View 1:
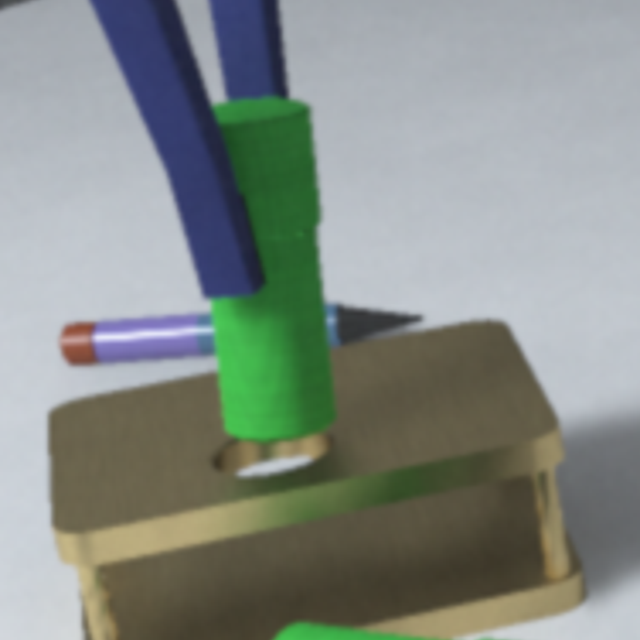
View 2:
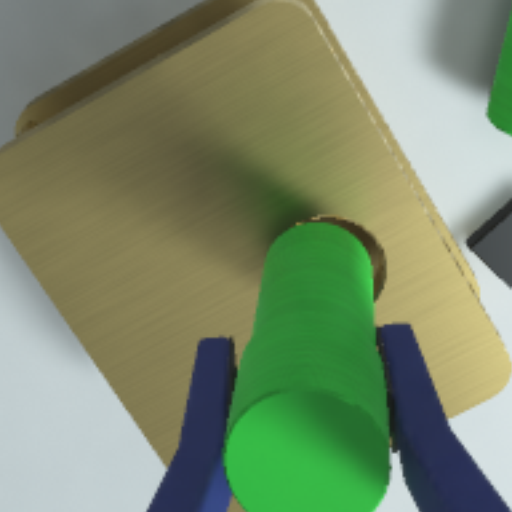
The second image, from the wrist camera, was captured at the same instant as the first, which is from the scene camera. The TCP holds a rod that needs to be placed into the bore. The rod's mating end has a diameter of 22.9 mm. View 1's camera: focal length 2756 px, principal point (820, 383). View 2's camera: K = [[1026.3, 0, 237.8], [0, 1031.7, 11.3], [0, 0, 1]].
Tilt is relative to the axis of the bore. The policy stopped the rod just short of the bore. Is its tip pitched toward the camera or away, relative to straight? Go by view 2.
Its tip is pitched away from the camera.

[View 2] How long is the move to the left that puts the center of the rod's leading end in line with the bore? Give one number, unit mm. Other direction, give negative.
-2

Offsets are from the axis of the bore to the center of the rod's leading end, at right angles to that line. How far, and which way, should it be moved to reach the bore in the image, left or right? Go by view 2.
2 mm right

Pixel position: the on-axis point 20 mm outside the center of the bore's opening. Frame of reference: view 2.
(335, 318)

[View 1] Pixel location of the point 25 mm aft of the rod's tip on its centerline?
(268, 310)

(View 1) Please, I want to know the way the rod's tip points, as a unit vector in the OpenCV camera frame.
[0.05, 0.95, 0.29]

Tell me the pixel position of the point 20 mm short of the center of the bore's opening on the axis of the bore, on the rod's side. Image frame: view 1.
(253, 359)

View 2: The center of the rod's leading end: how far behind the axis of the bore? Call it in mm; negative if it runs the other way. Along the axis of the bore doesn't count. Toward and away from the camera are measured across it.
-2

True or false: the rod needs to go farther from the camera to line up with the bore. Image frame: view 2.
True

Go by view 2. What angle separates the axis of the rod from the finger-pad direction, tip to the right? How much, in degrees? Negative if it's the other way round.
5

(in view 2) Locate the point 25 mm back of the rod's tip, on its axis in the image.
(314, 328)

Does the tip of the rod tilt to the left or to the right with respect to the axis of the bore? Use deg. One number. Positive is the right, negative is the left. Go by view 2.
5

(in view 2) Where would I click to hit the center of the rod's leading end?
(318, 270)

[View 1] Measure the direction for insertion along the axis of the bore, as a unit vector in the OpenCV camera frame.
[0.11, 0.93, 0.36]

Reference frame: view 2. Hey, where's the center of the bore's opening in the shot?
(328, 270)

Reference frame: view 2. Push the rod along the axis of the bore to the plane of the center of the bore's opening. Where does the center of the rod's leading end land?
(316, 262)

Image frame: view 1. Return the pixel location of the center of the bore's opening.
(271, 449)

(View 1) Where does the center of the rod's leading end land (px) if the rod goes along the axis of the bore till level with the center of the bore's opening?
(285, 445)

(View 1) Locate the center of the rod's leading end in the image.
(281, 427)

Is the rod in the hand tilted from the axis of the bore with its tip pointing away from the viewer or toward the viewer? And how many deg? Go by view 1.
3° toward
